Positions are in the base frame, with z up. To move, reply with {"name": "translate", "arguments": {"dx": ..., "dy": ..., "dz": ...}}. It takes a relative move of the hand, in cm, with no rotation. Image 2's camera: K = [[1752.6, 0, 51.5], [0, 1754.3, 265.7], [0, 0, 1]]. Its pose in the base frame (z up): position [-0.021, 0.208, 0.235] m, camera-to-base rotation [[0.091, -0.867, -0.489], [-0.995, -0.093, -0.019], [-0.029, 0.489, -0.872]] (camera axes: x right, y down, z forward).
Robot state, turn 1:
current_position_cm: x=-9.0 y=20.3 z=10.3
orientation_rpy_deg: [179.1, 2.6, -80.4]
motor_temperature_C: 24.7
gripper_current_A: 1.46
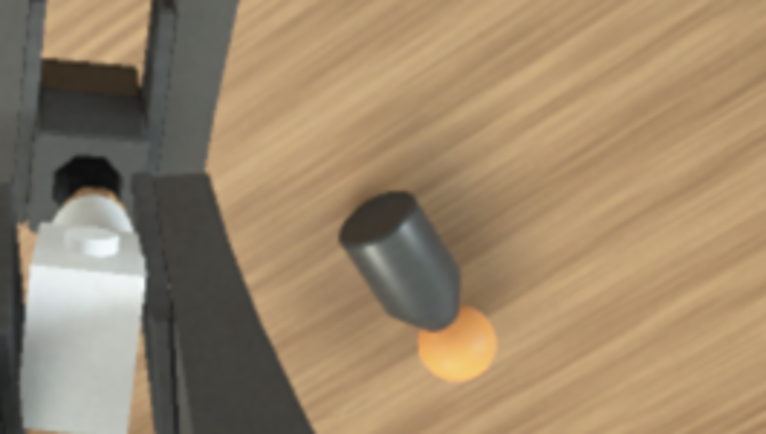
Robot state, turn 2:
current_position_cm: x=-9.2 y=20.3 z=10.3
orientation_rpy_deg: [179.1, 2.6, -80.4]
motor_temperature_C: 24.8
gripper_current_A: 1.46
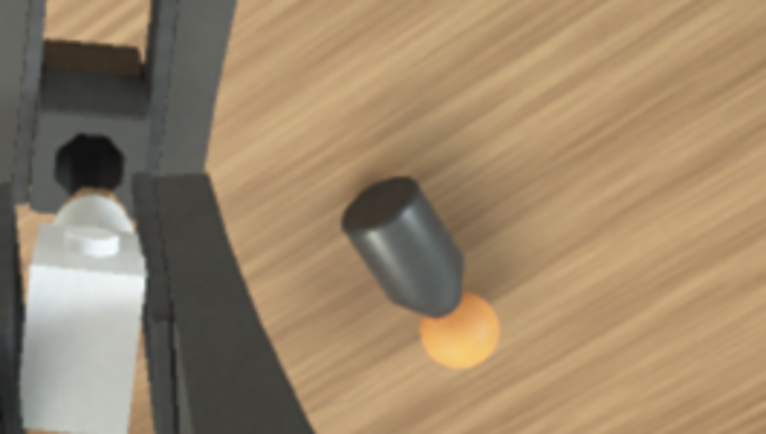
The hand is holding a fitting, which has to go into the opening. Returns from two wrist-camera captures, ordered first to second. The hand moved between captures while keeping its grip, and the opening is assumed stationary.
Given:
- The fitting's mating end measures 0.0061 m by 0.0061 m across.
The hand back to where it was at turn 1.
{"name": "translate", "arguments": {"dx": 0.2, "dy": 0.0, "dz": 0.0}}
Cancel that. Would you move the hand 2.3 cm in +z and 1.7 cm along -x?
{"name": "translate", "arguments": {"dx": -1.7, "dy": 0.0, "dz": 2.3}}
